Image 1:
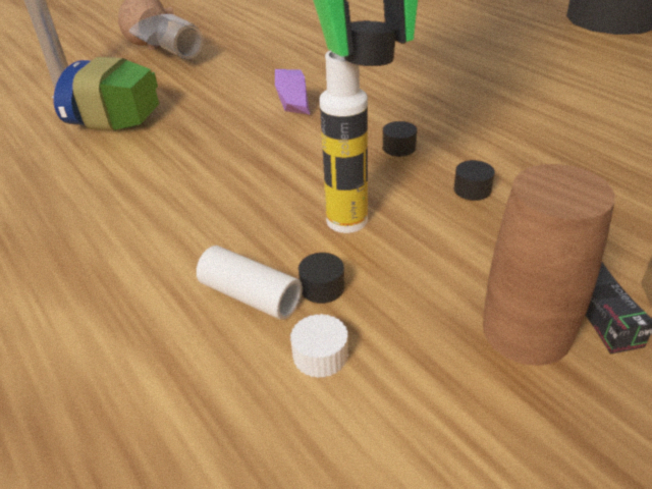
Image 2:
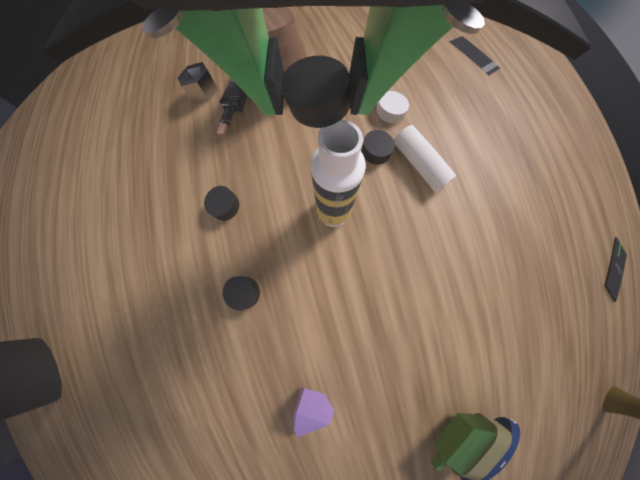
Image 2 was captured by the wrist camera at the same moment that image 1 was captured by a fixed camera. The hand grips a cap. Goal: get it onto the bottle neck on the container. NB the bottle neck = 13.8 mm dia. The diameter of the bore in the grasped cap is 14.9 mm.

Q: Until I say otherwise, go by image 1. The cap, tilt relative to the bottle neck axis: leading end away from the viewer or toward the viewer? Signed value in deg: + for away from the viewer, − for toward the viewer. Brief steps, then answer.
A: If it were straight, the cap would be seen about 67° from end-on
It's seen about 74° from end-on
Its rear end leans 74 - 67 = 7° away from the viewer, so its leading end points toward the viewer
Final answer: -7
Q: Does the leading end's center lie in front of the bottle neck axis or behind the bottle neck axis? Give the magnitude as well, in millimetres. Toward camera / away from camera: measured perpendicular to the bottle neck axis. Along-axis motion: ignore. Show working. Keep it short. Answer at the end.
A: Image 1: leading end at (368, 59), bottle neck at (342, 54)
Image 2: leading end at (320, 102), bottle neck at (340, 137)
Let g be the gap along the axis, d the offset away from image 1's camera, and s the offset to the right in image 1
s ≈ 10.6 mm
In image 1 it looks -2.3 mm out along the axis: 0.93 g + 0.38 d - 0.01 s = -2.3
In image 2 it looks 11.0 mm out along the axis: 0.52 g - 0.82 d + 0.25 s = 11.0
Solving: g = 1.4 mm, d = -9.3 mm
Final answer: In front, 9.3 mm
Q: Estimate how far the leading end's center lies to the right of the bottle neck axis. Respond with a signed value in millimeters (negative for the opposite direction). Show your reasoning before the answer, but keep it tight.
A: Leading end at (368, 59), bottle neck at (342, 54)
Gap along the axis ≈ 1.4 mm
Pushed straight on, it lands at (368, 62)
Its miss has a component of 26.3 px to the right
Scale that way ≈ 2.48 px/mm
Offset = 26.3 / 2.48 = 10.6 mm
Final answer: 10.6
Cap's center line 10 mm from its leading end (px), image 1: (370, 33)
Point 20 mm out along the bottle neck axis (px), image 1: (340, 4)
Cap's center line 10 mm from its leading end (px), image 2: (315, 84)
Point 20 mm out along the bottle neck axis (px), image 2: (344, 95)
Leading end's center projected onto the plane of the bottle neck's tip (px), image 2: (320, 105)
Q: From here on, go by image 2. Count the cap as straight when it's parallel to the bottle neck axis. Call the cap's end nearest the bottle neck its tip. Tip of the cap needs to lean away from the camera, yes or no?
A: No
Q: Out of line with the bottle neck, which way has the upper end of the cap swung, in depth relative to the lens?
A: Toward the lens
